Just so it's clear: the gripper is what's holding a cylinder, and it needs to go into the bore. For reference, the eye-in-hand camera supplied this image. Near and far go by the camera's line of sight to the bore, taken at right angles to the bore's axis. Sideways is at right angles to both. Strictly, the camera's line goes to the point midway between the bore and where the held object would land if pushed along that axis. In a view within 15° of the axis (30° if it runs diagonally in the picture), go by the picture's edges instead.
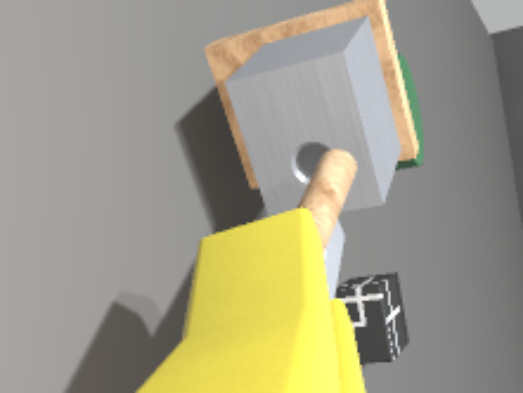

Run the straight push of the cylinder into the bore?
Not yet. Tilt the cylinder's tail end 8° toward the camera, pivoting on its leading end. Shift the cylinder 4.6 mm left and 3.8 mm away from the camera. Then slide it straight in.

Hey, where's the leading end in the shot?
(337, 166)

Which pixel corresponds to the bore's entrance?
(314, 164)

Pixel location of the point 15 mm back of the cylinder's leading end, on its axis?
(320, 205)

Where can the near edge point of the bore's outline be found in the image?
(322, 148)

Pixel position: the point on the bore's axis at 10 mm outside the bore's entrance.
(303, 183)

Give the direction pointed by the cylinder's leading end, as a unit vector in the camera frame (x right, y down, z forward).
[0.35, -0.59, 0.73]

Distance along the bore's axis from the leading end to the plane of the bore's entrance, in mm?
3.6 mm

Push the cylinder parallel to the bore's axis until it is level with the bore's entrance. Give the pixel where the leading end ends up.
(341, 159)
